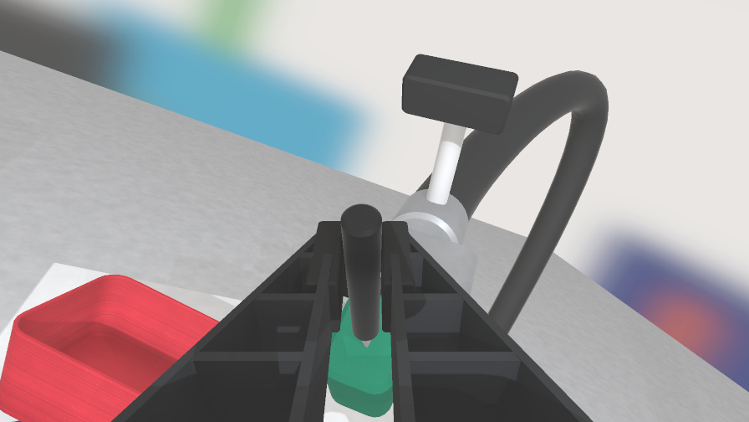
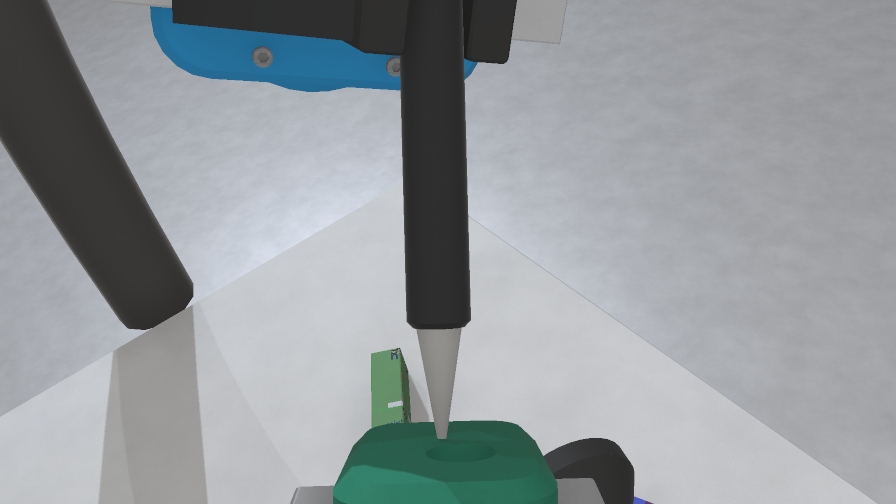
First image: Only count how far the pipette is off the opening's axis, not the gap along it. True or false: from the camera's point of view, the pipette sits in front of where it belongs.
True
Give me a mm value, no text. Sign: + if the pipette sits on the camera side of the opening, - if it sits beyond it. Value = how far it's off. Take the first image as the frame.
8.2
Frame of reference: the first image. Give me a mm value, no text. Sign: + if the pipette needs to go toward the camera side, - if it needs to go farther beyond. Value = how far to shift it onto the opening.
-8.2
